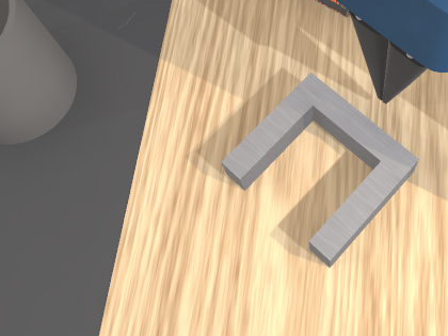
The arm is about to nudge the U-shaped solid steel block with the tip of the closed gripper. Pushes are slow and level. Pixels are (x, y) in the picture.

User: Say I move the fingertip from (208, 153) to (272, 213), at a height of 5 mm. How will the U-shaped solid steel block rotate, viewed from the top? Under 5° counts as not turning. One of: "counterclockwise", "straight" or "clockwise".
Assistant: counterclockwise
